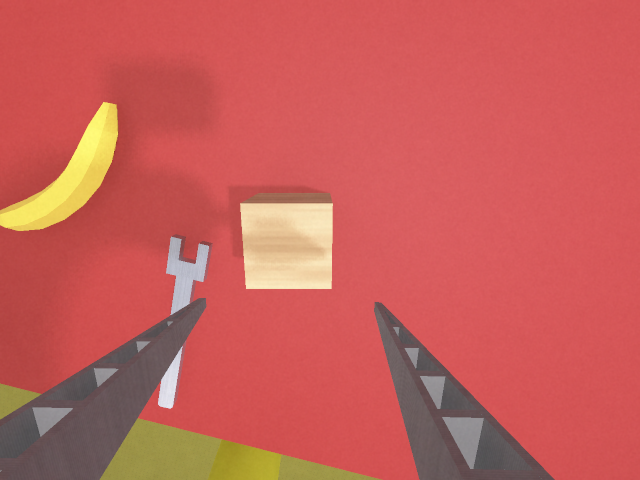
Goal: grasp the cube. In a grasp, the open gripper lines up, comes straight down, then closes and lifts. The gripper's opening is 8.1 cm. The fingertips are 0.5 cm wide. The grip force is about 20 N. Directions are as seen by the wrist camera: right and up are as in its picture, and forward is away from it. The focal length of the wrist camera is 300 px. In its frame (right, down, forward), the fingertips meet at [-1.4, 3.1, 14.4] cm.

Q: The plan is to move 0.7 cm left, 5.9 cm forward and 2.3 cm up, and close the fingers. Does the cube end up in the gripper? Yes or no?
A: No

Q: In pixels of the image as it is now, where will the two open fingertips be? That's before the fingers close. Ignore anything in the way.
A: [229, 249] and [348, 252]

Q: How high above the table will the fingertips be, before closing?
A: 6.4 cm

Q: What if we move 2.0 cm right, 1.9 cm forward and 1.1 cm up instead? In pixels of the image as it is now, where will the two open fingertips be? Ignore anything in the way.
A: [256, 275] and [405, 278]

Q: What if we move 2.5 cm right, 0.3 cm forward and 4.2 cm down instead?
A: [259, 386] and [424, 390]

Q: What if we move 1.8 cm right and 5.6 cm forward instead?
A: [264, 284] and [385, 287]

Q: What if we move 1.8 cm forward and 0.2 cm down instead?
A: [218, 298] and [368, 302]

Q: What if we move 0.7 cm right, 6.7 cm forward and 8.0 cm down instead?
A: [251, 396] and [366, 399]

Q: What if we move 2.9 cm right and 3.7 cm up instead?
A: [266, 224] and [434, 228]

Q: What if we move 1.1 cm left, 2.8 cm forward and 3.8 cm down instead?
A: [206, 357] and [347, 361]

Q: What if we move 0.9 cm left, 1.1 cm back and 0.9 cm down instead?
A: [177, 328] and [359, 332]
